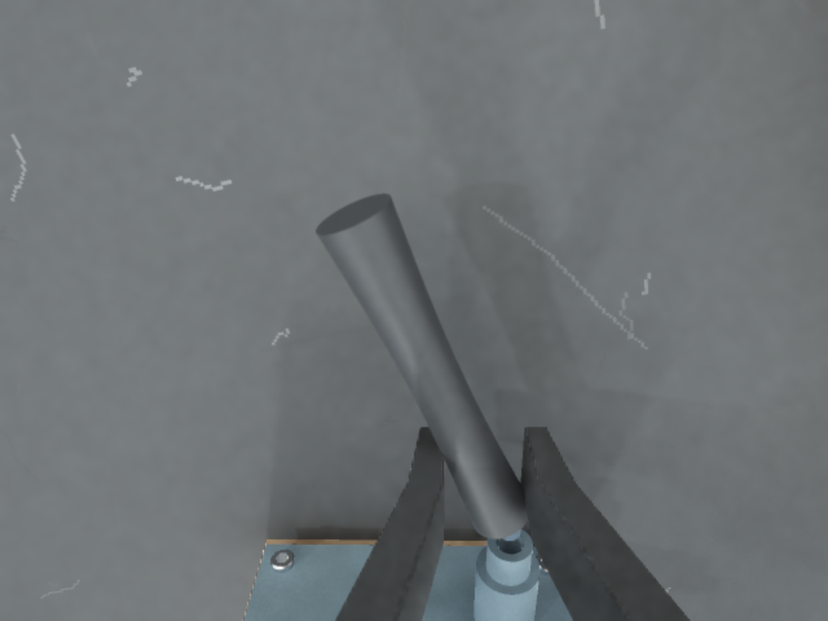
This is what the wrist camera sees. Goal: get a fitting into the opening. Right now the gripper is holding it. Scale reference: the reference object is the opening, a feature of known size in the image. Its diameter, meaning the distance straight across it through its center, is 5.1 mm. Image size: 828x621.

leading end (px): (511, 532)
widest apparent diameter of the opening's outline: 26 px
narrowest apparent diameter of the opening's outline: 20 px
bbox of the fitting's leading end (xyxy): [500, 522, 521, 541]
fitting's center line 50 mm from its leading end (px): (413, 335)
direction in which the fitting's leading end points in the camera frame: [0.39, 0.81, 0.44]
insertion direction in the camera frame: [0.02, 0.88, 0.48]
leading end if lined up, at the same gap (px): (510, 536)
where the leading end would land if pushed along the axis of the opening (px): (510, 537)
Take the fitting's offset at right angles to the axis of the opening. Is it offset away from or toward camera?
Away
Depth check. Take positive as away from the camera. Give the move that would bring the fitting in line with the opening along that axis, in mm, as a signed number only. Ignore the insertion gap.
-1
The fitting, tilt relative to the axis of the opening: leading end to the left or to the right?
right
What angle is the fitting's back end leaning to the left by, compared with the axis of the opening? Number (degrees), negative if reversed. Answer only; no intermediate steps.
22
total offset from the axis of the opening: 1 mm
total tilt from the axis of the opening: 22 degrees
